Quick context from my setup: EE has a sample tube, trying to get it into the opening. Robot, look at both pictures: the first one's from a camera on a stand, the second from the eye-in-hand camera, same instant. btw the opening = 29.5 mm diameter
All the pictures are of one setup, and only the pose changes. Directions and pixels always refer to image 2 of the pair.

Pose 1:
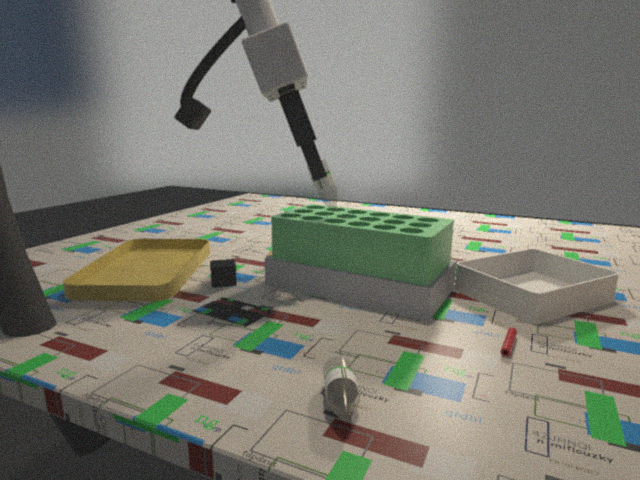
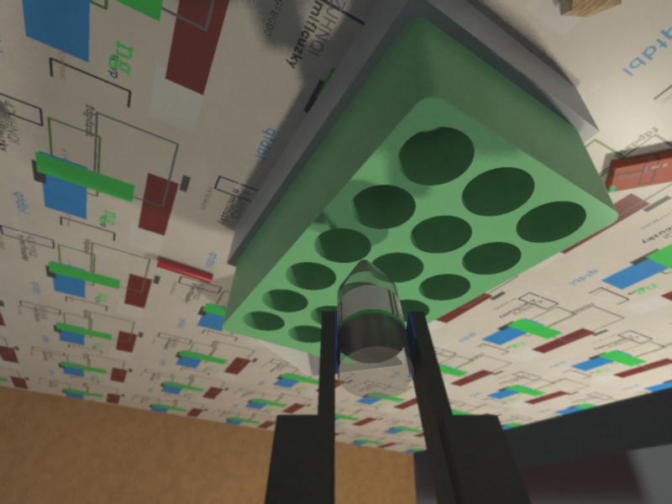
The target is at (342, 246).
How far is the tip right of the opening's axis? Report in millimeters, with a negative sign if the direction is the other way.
11.2
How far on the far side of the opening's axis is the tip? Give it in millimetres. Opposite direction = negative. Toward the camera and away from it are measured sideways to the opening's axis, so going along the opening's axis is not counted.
-0.2

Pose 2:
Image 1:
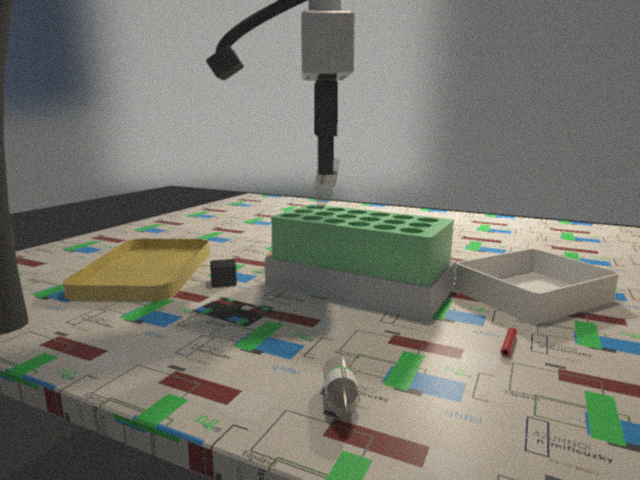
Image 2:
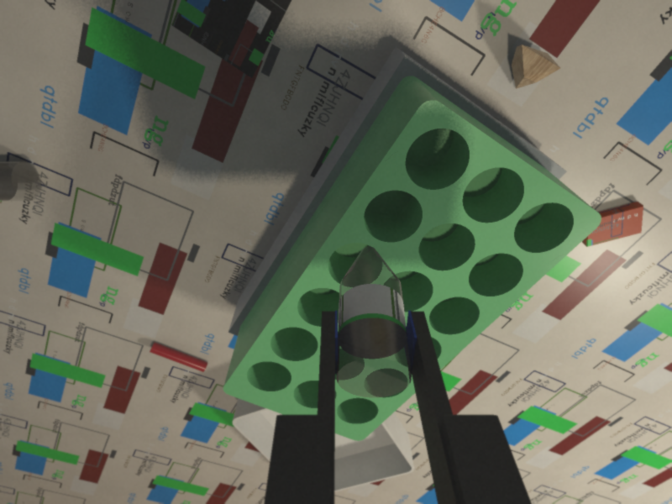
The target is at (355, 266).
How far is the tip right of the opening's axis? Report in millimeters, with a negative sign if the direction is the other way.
7.6
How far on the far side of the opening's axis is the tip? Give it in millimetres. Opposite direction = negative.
-18.3
